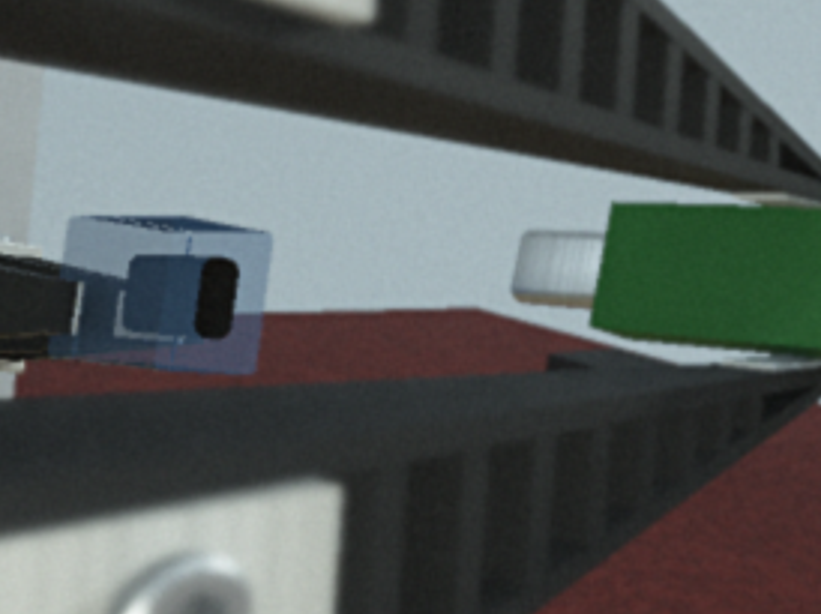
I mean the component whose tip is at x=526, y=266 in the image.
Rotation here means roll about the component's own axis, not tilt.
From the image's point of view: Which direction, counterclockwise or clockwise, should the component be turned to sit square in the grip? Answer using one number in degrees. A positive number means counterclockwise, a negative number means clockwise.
12

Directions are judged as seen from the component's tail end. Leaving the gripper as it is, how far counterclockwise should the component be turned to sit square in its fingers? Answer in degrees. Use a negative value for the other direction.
12

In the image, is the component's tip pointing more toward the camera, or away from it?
Away
